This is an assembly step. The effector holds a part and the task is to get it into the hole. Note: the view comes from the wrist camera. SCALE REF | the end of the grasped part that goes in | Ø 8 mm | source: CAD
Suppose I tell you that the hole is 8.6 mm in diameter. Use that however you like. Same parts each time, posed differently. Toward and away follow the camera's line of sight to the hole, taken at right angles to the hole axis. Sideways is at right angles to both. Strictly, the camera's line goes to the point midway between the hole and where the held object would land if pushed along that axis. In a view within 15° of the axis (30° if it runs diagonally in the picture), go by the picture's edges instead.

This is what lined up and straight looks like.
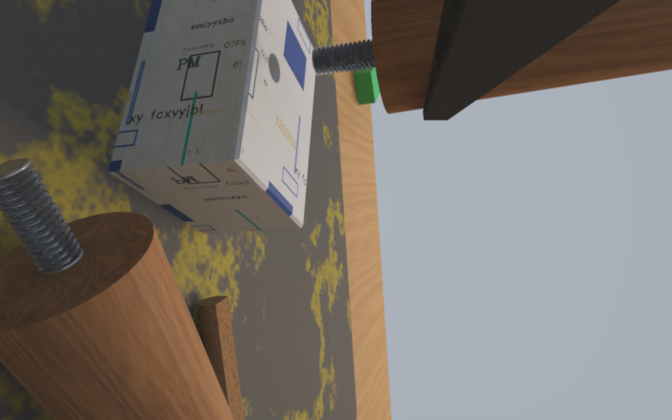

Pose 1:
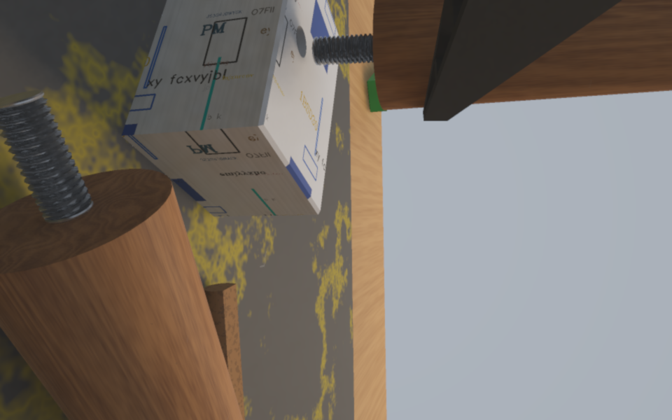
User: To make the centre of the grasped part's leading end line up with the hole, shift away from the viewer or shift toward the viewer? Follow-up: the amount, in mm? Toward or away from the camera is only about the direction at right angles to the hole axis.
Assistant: Toward, 2.5 mm
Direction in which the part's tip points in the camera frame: [-0.97, -0.03, 0.26]
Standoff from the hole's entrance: 3.1 mm

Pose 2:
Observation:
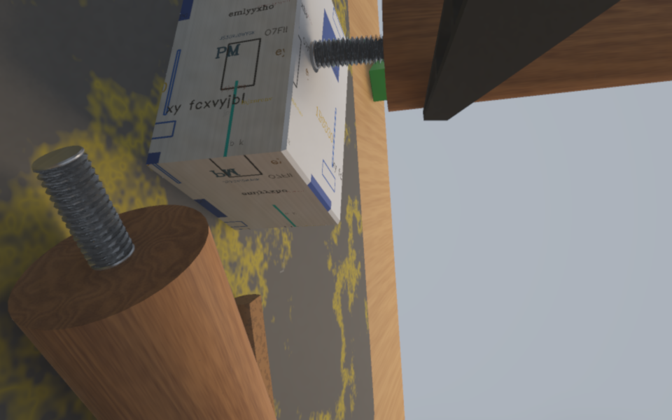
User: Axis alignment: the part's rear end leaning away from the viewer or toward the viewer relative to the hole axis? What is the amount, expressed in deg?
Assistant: Away, 6 degrees
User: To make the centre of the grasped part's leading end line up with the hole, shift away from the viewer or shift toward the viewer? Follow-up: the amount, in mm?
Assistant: Away, 1.8 mm
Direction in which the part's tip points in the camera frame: [-0.99, 0.04, 0.15]
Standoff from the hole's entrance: 0.8 mm

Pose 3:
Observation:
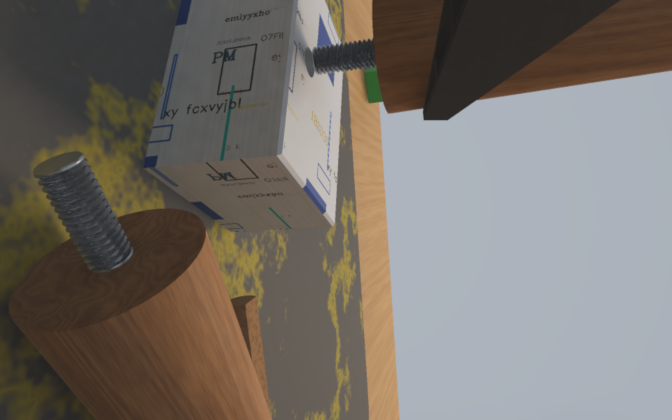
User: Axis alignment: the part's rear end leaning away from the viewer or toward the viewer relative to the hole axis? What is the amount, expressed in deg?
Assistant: 0 degrees
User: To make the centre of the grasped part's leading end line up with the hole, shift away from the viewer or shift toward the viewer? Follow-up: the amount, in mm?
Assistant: Away, 0.1 mm
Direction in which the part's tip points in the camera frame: [-0.96, 0.06, 0.26]
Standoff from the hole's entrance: 1.8 mm

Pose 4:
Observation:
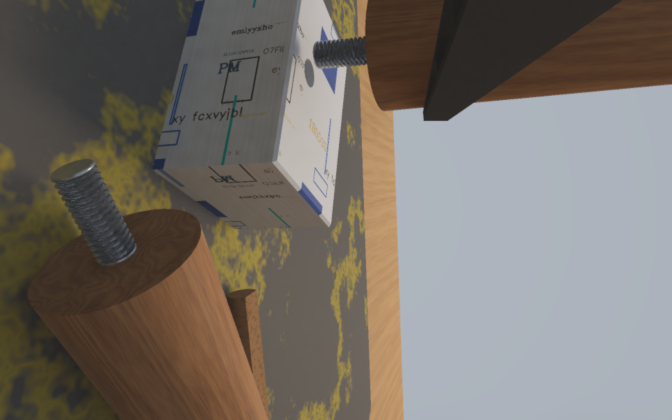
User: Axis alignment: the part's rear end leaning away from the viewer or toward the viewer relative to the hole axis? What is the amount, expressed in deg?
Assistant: Toward, 4 degrees
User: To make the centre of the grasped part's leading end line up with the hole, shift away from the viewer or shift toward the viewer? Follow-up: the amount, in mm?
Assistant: Away, 4.3 mm
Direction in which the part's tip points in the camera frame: [-0.94, -0.02, 0.35]
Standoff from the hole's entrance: 4.7 mm
